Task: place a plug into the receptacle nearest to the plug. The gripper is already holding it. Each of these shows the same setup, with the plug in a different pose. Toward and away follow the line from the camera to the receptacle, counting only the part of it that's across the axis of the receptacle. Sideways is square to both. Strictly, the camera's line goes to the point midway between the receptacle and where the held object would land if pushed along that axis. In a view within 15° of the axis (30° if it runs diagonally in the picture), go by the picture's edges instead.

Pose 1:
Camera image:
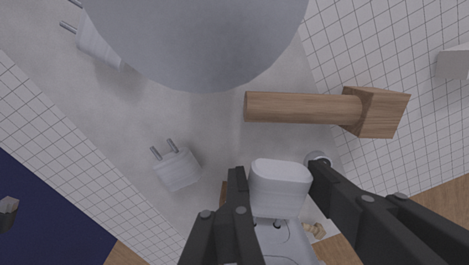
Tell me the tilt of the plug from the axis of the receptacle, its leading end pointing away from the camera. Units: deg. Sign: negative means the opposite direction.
0
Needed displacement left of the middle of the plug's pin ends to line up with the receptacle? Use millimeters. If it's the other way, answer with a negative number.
-0.1
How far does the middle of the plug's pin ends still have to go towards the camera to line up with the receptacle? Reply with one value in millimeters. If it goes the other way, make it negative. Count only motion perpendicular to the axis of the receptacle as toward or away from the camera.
0.2
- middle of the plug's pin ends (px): (264,224)
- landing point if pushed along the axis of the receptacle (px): (264,224)
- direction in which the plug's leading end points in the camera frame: [-0.16, 0.91, 0.37]

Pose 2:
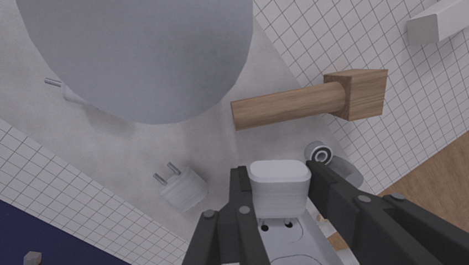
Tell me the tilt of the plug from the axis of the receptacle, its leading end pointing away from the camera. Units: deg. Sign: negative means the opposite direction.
5
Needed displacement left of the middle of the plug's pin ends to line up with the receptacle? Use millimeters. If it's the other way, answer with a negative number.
-2.1
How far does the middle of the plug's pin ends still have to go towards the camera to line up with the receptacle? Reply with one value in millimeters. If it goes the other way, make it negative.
1.1
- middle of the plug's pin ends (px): (274,222)
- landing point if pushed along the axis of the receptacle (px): (274,224)
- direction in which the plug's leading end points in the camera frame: [0.04, 0.90, 0.43]

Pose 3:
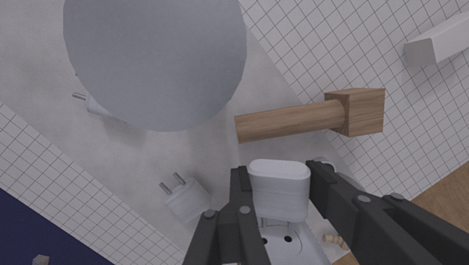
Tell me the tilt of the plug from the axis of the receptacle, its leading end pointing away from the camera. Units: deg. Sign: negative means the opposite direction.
2
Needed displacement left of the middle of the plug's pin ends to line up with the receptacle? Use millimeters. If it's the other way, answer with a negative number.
0.5
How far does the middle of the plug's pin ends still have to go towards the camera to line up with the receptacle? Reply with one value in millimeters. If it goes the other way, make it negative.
-1.8
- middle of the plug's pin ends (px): (276,228)
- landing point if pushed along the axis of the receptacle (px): (276,242)
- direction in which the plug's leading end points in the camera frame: [0.06, 0.96, 0.28]

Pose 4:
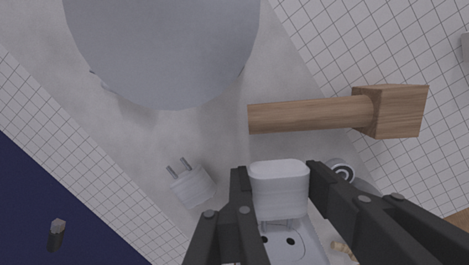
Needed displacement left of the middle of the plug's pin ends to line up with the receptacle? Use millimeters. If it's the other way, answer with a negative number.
-1.1
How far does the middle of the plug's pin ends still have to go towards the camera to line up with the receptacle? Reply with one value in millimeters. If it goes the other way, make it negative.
5.9
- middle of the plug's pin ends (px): (276,228)
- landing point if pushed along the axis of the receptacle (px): (276,233)
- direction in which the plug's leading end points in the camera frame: [0.06, 0.96, 0.28]

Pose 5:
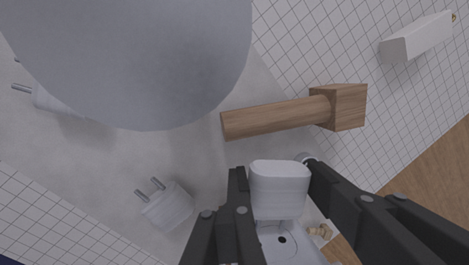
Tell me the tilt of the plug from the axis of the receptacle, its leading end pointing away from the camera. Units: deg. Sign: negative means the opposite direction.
-3
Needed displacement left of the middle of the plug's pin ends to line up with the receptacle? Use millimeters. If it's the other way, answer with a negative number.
-0.8
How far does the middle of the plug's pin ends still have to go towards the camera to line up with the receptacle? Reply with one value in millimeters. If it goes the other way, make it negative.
2.9
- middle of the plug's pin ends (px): (269,229)
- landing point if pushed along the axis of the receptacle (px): (269,238)
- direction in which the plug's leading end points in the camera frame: [-0.09, 0.96, 0.25]

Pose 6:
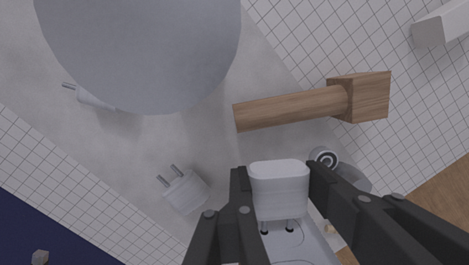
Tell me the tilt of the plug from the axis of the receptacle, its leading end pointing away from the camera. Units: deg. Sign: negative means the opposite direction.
0
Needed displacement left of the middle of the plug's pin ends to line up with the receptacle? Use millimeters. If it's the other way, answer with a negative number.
0.0
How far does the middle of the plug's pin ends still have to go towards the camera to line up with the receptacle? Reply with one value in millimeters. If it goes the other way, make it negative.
0.0
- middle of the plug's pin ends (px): (276,228)
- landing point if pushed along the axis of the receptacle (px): (276,230)
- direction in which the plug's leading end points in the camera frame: [0.06, 0.96, 0.28]

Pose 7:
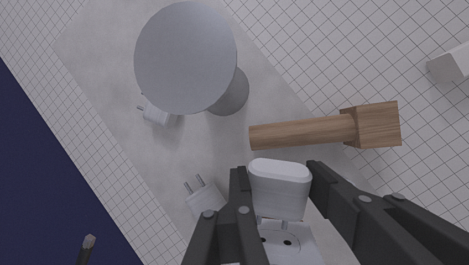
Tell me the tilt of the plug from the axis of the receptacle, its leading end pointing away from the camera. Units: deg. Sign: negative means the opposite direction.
17
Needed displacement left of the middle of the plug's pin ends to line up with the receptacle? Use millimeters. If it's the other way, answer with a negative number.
-2.7
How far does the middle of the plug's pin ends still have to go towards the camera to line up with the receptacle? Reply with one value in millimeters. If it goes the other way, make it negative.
-2.4
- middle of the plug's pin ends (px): (270,225)
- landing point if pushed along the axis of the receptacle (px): (271,242)
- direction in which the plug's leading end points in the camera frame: [-0.04, 0.93, 0.35]

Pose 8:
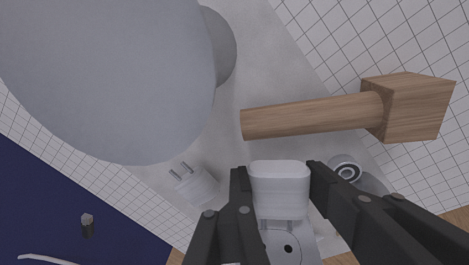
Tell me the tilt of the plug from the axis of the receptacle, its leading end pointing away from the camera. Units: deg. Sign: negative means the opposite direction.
-10
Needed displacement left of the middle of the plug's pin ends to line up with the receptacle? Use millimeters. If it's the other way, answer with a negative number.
0.7
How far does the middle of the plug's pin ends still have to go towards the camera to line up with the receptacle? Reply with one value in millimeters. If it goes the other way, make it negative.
6.9
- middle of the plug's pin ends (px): (276,228)
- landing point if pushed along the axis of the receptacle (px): (276,238)
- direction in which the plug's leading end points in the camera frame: [0.06, 0.96, 0.28]
